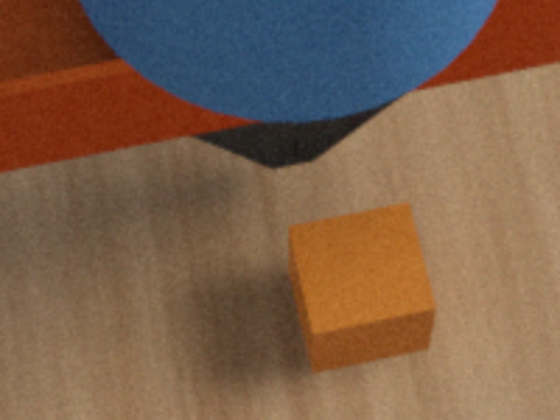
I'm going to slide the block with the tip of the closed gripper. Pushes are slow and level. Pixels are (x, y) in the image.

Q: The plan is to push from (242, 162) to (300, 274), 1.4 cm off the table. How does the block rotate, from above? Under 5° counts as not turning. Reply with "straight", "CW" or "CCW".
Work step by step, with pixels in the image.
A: In the image, it goes mostly down.
The center of mass is at (359, 289). Projected to the push's height, it's at (360, 285).
The push's line passes left of the center of mass.
Pushing down, left of the center of mass, turns it counterclockwise.
Answer: CCW
